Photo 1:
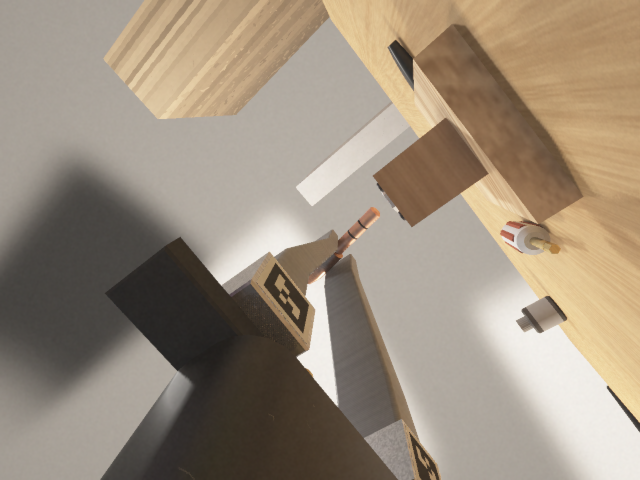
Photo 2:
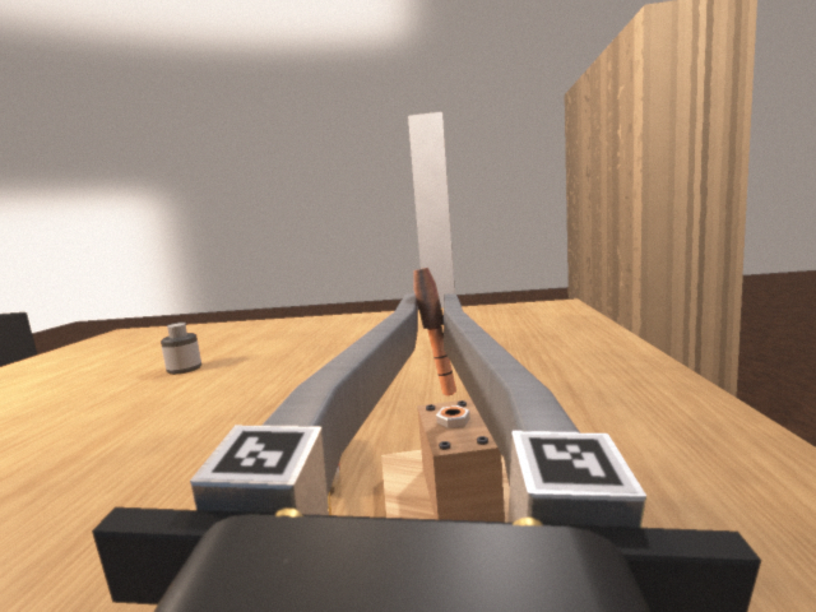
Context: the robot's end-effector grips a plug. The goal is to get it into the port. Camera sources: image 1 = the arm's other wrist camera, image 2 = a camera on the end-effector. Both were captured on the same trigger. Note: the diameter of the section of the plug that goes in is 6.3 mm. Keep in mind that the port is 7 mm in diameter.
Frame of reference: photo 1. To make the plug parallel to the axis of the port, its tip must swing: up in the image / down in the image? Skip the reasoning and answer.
down
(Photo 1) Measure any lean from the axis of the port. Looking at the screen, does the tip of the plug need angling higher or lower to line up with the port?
Lower
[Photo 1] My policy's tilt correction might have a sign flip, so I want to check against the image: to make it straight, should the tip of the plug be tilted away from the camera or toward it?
The tip should be tilted away from the camera.
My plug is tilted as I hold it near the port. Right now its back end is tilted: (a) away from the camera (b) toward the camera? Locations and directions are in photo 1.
a
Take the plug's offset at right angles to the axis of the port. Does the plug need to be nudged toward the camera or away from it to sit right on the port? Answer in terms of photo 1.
Toward it
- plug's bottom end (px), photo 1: [376, 210]
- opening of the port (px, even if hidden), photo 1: [388, 200]
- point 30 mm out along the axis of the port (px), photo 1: [339, 237]
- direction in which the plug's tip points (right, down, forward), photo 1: [0.62, -0.65, -0.43]
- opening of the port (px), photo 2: [452, 412]
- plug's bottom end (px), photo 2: [450, 393]
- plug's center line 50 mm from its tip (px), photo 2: [423, 279]
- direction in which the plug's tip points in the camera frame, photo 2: [0.23, 0.97, 0.10]
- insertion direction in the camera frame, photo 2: [0.09, 0.98, 0.18]
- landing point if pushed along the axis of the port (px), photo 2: [451, 410]
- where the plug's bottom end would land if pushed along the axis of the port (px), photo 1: [389, 200]
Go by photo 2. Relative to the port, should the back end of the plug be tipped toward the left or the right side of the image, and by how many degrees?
Toward the right side, 8.8 degrees
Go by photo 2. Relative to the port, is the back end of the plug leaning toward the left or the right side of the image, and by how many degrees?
Toward the left side, 8.8 degrees
